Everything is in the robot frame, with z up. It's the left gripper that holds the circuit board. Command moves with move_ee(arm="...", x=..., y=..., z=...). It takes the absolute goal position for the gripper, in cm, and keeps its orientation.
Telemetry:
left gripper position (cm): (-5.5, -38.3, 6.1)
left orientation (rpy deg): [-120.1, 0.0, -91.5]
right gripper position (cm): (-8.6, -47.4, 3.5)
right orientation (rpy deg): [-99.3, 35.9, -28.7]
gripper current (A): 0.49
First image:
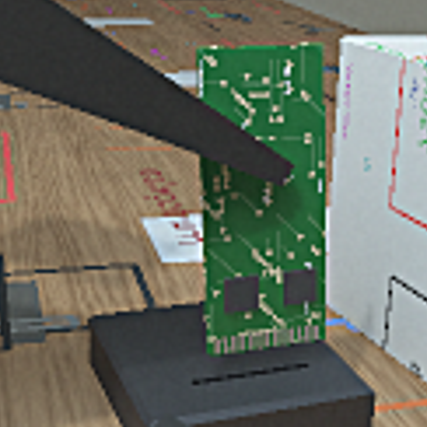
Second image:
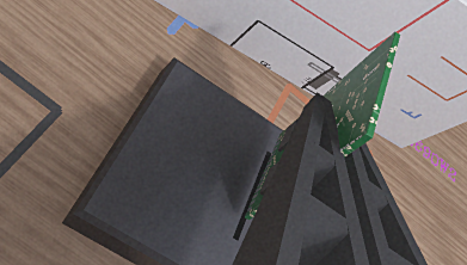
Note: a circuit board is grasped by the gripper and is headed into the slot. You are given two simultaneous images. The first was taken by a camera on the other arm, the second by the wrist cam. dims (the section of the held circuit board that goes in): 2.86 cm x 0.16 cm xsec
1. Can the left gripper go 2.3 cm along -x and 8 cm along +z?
move_ee(arm="left", x=-7.8, y=-38.3, z=14.1)
